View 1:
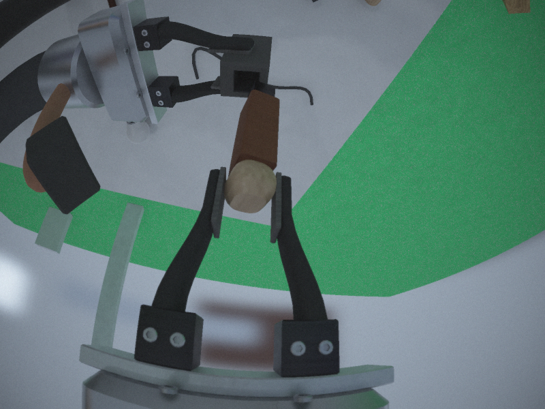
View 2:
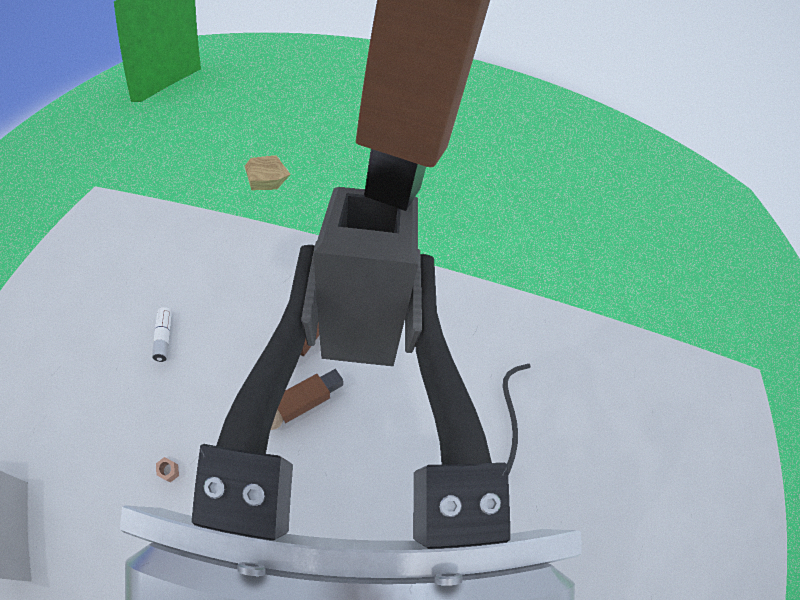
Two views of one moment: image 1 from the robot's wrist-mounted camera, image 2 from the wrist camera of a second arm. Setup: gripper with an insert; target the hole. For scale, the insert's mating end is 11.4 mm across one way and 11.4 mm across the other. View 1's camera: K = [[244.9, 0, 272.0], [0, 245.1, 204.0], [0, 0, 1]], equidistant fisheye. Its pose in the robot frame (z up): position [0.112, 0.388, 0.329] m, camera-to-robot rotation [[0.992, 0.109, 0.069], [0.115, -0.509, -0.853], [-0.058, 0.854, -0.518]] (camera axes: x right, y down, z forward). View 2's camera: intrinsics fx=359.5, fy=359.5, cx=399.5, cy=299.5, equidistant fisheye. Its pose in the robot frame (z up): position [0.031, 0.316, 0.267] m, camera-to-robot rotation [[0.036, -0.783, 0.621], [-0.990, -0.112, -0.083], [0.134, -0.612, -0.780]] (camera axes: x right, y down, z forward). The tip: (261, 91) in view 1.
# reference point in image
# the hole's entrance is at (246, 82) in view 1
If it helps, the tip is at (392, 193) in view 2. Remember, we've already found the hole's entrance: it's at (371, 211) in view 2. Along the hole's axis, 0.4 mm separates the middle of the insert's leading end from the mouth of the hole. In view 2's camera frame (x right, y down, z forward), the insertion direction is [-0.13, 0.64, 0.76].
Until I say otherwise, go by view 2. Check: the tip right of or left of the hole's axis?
right
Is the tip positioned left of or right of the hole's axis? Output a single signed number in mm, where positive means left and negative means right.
-4.7
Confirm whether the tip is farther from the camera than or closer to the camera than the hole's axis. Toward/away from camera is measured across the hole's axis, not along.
farther
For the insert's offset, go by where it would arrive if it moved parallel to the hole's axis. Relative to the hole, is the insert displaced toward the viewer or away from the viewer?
Away from the viewer
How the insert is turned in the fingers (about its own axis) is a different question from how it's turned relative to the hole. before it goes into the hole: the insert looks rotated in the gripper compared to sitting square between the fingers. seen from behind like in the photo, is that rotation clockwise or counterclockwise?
clockwise
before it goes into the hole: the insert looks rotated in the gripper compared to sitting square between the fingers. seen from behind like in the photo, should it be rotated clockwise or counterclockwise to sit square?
counterclockwise
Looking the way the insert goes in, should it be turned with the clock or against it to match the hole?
Against it
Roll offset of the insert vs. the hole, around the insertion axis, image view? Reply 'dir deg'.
cw 18
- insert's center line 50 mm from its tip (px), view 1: (252, 161)
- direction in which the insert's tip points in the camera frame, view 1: [0.05, -0.88, 0.48]
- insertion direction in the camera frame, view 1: [0.03, -0.86, 0.52]
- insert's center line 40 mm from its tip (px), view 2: (426, 39)
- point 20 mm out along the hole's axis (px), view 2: (379, 135)
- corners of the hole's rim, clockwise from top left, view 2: (348, 194), (399, 200), (397, 231), (340, 225)
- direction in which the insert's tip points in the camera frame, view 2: [-0.18, 0.62, 0.76]
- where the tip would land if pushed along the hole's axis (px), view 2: (392, 194)
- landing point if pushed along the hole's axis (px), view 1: (261, 90)
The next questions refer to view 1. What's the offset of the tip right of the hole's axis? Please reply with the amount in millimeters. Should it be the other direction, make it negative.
+8.9
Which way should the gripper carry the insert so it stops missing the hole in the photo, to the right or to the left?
It should carry it to the left.
